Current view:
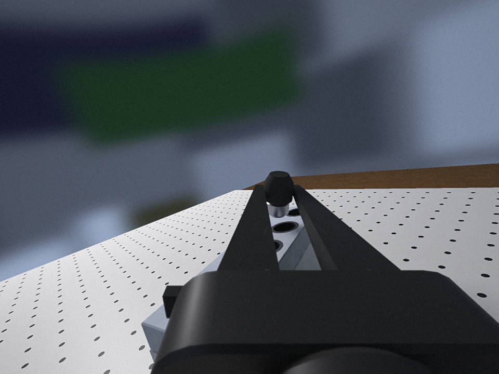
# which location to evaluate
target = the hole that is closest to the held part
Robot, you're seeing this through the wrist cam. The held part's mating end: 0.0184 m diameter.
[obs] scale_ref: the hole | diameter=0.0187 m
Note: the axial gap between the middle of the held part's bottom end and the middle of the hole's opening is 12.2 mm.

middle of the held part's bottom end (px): [277, 214]
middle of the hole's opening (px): [284, 227]
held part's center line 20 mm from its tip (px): [278, 191]
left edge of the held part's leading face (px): [269, 214]
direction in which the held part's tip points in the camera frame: [0.00, 0.92, 0.39]
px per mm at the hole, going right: 1.2
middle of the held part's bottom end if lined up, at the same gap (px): [281, 213]
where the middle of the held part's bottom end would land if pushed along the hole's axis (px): [280, 227]
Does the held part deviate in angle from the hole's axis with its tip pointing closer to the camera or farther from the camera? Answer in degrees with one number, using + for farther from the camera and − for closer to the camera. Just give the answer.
11
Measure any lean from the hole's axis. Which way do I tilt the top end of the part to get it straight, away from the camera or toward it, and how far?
Away from the camera, 11 degrees
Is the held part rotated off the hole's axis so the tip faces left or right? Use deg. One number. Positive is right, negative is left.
-14
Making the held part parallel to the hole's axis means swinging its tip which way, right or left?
right
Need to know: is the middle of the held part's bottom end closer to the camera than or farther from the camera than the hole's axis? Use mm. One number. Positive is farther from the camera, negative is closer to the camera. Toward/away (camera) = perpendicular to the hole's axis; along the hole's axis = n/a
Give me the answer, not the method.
0
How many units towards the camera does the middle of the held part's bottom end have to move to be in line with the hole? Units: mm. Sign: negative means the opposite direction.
0
